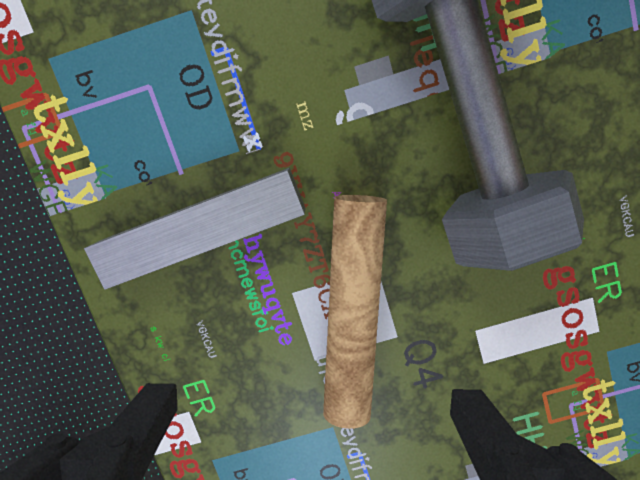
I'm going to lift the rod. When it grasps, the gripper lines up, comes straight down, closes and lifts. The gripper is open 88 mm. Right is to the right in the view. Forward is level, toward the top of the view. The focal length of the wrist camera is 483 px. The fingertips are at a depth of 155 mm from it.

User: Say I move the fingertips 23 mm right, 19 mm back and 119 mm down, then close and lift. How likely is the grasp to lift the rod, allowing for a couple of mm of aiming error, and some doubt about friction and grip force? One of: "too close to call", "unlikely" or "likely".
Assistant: too close to call

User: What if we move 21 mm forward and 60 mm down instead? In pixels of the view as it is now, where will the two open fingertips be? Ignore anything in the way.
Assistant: (214, 278) and (417, 282)

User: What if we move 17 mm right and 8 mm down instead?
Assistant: (233, 384) and (494, 389)
